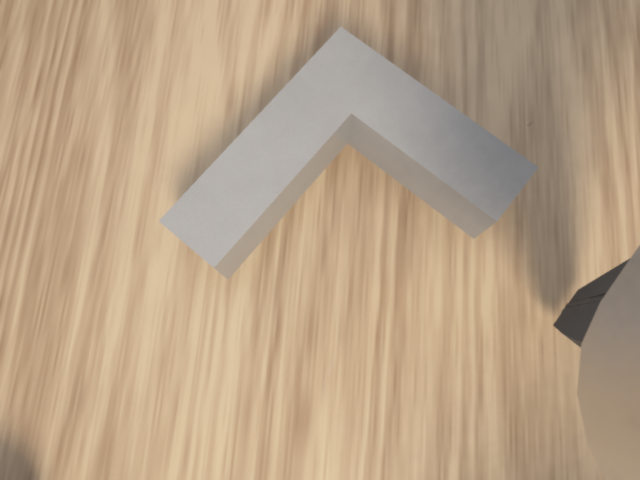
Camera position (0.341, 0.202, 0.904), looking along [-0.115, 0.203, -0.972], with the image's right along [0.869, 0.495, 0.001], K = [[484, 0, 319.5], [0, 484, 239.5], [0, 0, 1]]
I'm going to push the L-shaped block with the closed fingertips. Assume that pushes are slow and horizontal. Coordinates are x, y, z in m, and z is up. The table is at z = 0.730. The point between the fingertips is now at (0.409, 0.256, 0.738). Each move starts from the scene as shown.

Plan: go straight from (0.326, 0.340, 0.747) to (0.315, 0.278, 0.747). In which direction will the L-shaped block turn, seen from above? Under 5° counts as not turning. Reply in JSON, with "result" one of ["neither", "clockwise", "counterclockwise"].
{"result": "neither"}

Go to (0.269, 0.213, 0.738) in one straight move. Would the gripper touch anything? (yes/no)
yes

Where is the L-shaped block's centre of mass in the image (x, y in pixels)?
(343, 154)
